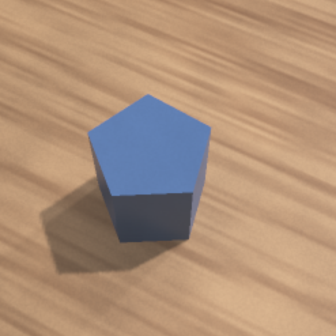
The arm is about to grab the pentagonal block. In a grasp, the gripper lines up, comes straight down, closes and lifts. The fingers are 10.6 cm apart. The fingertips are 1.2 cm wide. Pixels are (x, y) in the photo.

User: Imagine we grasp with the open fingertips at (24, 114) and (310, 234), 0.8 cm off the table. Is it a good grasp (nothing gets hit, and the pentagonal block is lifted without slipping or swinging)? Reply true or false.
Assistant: true
